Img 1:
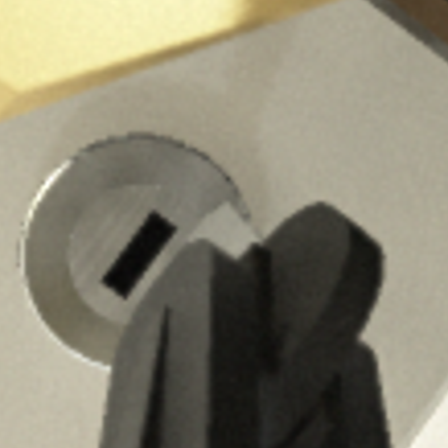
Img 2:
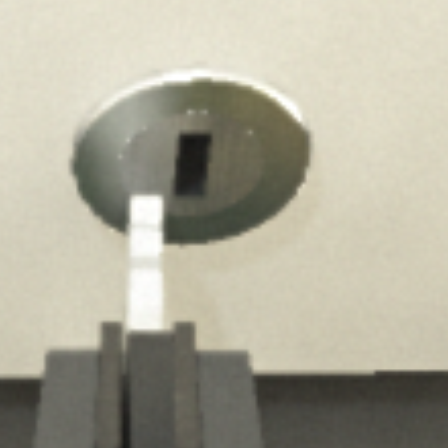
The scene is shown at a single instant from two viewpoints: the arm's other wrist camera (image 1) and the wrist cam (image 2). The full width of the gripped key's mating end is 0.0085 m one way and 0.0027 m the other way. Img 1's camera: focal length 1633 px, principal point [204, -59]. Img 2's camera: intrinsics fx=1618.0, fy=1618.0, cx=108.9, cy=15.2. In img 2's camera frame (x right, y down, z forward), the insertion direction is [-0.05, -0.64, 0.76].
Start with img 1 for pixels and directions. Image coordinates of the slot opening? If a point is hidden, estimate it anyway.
[139, 254]
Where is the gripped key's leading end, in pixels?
[206, 235]
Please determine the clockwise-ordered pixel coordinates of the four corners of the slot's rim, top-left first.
[152, 209], [178, 228], [125, 300], [99, 281]
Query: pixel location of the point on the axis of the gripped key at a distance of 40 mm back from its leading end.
[295, 361]
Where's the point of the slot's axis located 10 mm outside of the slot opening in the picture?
[149, 274]
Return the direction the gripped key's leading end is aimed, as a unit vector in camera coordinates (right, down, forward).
[-0.17, -0.07, 0.98]
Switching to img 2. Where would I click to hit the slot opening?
[191, 165]
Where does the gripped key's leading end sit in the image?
[143, 206]
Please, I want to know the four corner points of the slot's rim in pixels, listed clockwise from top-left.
[178, 132], [212, 132], [204, 197], [172, 197]
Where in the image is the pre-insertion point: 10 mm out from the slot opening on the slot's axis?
[201, 241]
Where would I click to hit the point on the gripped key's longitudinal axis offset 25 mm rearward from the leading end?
[144, 406]
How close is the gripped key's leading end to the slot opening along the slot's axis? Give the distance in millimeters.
0.2 mm
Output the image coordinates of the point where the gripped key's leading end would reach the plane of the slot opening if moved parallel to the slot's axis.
[143, 205]
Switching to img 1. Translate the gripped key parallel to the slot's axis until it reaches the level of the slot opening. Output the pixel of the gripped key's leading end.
[206, 235]
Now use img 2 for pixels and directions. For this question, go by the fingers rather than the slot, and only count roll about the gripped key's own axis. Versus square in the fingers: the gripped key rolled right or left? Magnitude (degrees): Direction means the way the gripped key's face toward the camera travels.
right, 3°
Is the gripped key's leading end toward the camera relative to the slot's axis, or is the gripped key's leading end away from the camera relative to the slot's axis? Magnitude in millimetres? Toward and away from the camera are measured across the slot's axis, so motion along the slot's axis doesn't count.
away, 4.9 mm
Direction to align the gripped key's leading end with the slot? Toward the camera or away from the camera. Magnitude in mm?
toward, 4.9 mm
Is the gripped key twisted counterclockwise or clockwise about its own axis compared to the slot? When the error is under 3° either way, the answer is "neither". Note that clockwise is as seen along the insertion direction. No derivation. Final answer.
neither
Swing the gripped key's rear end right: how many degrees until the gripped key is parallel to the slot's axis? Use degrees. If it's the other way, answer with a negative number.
3
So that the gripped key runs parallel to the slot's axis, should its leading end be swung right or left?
left
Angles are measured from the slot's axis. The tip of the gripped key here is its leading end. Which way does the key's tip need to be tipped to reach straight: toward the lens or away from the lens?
Toward the lens, by 2°.
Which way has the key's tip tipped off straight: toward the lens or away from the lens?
Away from the lens, by 2°.
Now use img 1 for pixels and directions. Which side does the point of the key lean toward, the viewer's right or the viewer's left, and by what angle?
The viewer's left, 2°
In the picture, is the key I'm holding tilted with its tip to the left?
Yes
